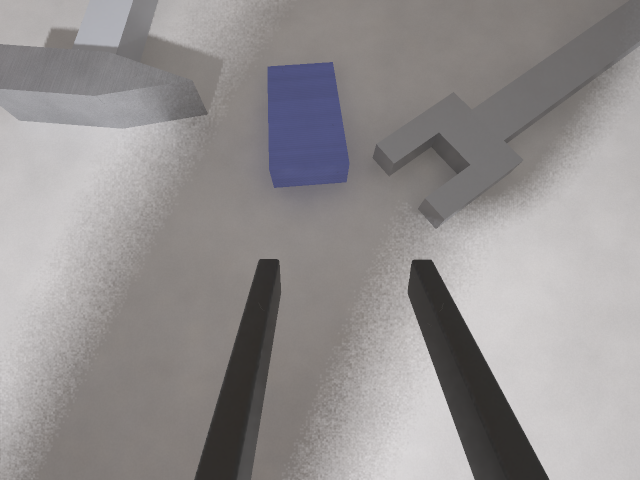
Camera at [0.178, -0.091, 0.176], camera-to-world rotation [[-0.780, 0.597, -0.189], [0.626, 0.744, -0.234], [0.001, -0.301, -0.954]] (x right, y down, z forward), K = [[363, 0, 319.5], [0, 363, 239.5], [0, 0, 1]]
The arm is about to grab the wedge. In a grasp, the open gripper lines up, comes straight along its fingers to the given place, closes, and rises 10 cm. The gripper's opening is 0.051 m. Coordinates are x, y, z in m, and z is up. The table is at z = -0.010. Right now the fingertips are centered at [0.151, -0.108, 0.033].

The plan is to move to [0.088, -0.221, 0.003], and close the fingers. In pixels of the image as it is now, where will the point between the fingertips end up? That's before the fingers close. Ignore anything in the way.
[300, 71]

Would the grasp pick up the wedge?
No

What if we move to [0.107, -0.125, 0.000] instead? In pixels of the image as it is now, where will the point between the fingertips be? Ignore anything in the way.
[383, 211]

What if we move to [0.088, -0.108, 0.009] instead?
[439, 207]
